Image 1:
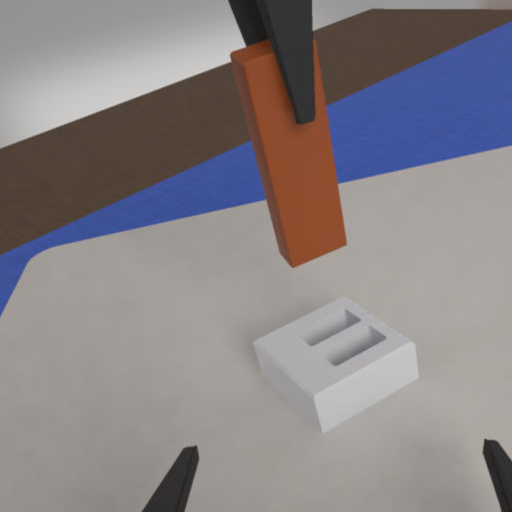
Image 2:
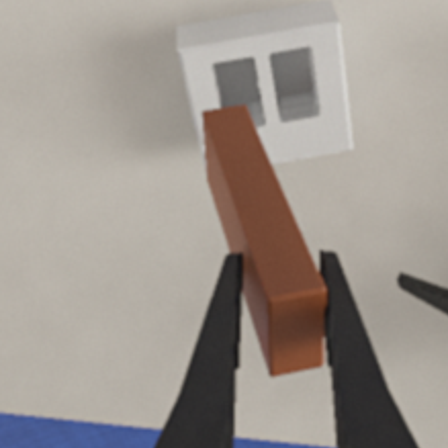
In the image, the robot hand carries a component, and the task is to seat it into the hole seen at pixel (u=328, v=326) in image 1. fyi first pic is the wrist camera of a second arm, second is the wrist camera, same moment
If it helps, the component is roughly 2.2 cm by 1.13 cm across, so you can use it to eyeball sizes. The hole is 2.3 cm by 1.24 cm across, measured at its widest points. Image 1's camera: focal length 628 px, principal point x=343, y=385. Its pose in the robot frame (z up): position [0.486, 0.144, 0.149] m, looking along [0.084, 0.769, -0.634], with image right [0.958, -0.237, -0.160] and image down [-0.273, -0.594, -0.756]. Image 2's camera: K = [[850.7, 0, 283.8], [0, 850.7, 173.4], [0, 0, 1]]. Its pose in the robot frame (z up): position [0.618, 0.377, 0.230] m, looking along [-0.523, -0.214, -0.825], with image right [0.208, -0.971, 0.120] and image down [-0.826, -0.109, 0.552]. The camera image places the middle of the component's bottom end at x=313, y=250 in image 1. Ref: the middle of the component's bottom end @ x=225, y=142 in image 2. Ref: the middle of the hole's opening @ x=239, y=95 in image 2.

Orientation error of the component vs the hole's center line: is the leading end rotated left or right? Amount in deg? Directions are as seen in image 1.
0°
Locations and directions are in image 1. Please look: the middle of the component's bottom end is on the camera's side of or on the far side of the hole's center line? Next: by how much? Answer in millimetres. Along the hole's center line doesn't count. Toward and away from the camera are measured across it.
far side, 6.2 mm
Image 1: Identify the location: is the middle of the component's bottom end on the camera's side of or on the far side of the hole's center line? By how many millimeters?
far side, 6.2 mm
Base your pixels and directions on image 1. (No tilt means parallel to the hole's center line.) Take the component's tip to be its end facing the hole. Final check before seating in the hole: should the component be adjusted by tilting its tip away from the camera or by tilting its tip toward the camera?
It should be adjusted by tilting its tip 8° toward the camera.
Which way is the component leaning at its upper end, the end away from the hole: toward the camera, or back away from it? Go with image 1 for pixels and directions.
Toward the camera
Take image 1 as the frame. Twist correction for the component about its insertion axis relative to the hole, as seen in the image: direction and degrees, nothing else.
counterclockwise 7°
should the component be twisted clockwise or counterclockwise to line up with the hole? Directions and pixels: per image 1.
counterclockwise
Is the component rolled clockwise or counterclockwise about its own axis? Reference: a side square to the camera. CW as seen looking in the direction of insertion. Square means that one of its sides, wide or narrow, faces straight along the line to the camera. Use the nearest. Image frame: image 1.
counterclockwise
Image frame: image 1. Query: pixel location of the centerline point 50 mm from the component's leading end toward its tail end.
x=285, y=111
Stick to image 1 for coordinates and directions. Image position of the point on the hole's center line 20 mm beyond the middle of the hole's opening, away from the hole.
x=318, y=281
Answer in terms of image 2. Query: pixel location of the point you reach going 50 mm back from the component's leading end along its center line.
x=274, y=272
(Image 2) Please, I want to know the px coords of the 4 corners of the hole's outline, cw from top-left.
x=210, y=63, x=254, y=55, x=266, y=126, x=225, y=133
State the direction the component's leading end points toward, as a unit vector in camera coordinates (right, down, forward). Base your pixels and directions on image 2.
[-0.26, -0.57, 0.78]
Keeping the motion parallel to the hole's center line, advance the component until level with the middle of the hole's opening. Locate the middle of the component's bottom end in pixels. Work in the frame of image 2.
x=219, y=89
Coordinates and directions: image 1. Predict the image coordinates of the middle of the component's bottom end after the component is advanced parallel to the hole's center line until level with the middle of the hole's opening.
x=328, y=317
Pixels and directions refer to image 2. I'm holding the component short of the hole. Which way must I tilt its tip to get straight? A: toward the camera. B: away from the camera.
B
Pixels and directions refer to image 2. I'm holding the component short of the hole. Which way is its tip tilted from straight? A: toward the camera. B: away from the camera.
A
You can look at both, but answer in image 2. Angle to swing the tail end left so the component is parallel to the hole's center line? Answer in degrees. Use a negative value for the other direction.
8
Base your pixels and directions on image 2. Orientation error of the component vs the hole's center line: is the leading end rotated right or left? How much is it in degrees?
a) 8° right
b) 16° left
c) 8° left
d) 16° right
c
